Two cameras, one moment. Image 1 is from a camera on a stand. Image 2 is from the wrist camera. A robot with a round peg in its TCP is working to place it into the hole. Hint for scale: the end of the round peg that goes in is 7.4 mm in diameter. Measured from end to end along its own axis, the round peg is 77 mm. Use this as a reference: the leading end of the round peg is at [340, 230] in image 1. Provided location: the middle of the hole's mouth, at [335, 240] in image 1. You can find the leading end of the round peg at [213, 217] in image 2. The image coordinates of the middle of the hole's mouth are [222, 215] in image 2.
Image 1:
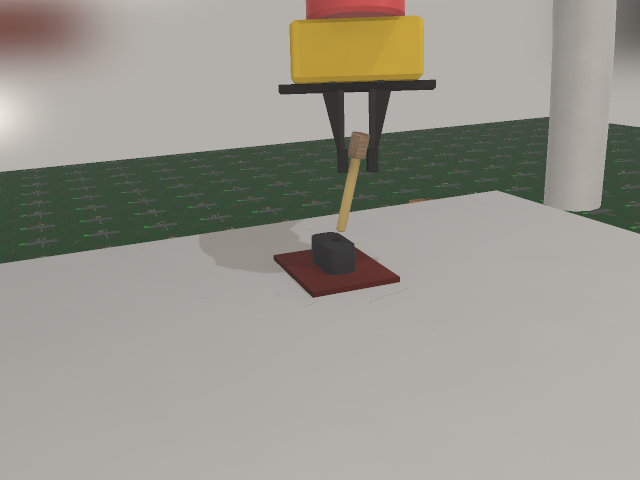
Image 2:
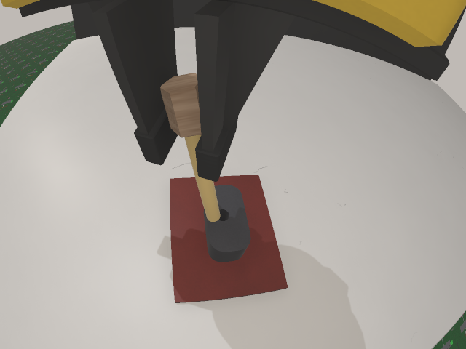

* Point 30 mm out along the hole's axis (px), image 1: [334, 202]
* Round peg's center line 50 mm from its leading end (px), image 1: [353, 168]
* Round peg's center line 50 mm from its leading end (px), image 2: [196, 145]
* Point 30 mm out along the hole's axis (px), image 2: [228, 185]
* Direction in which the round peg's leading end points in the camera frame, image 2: [0.07, 0.68, 0.73]
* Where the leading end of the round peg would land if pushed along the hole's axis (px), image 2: [213, 221]
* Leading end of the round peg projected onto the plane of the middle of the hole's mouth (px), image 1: [340, 237]
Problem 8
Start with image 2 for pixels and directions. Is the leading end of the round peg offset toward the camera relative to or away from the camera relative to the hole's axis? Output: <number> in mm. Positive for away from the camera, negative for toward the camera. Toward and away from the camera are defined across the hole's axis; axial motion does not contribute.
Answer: -5
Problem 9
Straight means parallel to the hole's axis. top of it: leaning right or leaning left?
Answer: left
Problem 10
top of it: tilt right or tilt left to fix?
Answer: right
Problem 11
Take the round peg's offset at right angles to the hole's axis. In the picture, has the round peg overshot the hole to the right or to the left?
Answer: It has overshot to the left.
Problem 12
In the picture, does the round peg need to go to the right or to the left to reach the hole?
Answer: It needs to go to the right.
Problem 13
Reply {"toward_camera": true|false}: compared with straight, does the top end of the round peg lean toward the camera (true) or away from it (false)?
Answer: {"toward_camera": false}
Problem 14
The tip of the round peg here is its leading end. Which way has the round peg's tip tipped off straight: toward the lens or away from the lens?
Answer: Toward the lens, by 3.7°.
